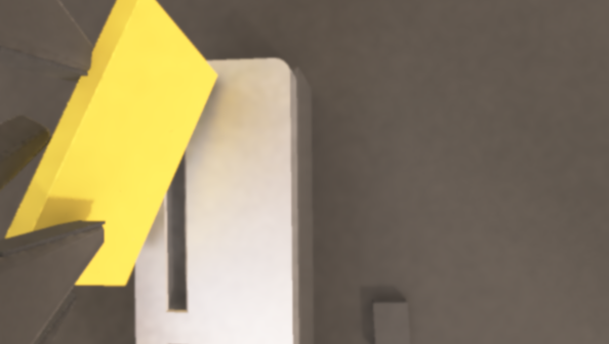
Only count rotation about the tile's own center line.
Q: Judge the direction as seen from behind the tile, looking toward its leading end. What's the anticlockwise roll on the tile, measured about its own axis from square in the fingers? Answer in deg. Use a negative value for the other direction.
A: -21
